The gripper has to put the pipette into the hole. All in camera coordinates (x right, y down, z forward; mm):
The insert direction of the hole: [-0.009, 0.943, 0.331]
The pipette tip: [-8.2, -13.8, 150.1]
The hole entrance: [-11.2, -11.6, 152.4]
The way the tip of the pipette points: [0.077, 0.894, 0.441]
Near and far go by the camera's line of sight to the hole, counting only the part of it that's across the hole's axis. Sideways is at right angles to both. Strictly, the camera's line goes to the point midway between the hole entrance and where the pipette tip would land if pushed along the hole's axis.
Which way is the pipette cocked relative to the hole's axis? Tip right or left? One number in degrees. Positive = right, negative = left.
5
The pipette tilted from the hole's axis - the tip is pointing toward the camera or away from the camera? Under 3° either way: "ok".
Away
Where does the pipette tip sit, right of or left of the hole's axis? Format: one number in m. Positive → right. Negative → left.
0.0029
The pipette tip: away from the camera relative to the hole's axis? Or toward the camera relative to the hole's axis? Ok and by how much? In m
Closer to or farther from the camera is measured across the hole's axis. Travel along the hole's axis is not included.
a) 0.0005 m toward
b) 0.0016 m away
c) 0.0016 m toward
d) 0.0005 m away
c
